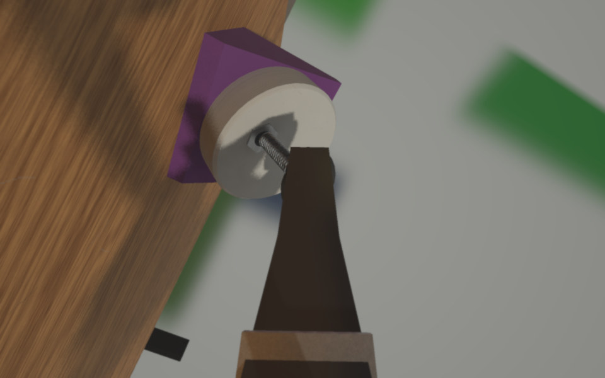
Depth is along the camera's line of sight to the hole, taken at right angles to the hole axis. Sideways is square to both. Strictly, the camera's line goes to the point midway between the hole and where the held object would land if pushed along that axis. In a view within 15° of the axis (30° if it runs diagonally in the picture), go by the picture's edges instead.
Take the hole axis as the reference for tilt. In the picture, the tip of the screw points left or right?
left

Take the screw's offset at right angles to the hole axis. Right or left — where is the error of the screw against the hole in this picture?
Right
